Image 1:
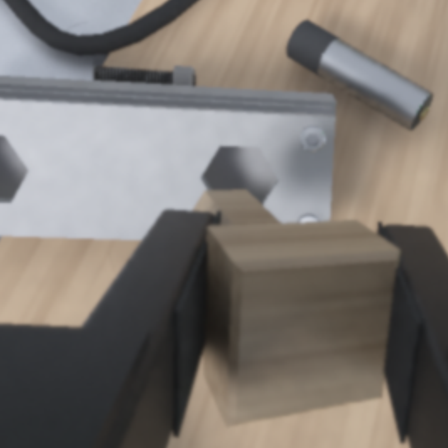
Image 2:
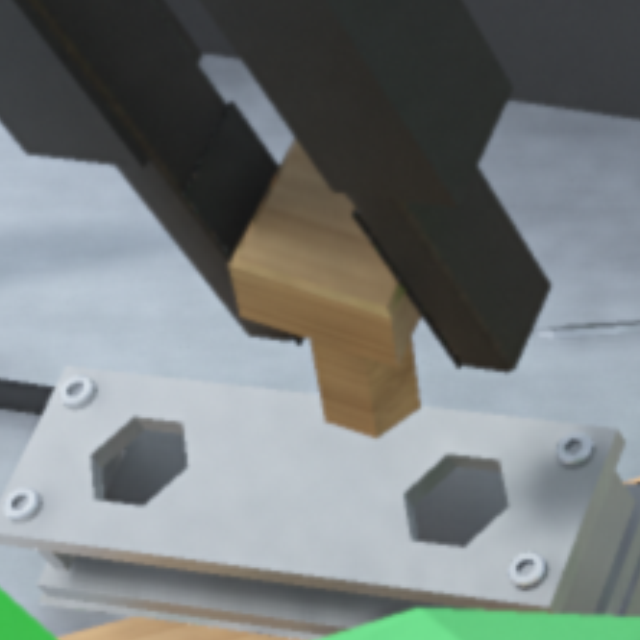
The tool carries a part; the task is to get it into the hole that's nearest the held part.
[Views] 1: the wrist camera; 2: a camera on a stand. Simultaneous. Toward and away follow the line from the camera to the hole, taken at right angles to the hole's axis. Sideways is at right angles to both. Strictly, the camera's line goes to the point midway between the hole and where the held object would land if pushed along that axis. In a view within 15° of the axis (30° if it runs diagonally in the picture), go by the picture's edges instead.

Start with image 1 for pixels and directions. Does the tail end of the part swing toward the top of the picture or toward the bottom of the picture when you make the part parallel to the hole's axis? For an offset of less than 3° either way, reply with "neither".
neither
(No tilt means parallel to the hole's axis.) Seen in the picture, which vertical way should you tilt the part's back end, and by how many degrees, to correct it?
Up, 2°
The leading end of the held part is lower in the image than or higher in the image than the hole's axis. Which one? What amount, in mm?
1.2 mm lower
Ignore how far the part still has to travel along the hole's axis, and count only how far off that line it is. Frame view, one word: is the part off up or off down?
down
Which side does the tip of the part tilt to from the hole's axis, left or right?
Left
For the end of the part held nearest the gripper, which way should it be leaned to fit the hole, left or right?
left
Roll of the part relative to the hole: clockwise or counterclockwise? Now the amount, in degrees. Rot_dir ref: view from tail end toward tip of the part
2° clockwise
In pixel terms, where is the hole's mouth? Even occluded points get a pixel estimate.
(239, 179)
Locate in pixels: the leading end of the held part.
(223, 223)
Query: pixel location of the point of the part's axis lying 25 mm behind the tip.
(259, 268)
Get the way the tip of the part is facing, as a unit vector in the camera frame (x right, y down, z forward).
[-0.43, -0.30, 0.85]
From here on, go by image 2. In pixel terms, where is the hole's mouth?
(455, 500)
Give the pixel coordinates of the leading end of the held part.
(369, 393)
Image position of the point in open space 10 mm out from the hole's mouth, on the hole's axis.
(432, 467)
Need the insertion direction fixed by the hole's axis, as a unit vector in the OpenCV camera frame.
[0.20, 0.53, 0.82]
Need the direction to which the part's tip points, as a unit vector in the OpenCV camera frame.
[-0.14, 0.45, 0.88]
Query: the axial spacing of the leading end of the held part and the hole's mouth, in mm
33.7
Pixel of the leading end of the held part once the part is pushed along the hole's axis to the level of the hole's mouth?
(451, 506)
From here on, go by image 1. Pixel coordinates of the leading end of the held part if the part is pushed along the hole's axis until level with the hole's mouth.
(238, 184)
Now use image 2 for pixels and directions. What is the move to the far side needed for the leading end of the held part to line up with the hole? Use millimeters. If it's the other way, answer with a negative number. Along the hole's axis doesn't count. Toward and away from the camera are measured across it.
0.6
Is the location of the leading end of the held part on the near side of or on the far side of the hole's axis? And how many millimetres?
0.6 mm to the near side
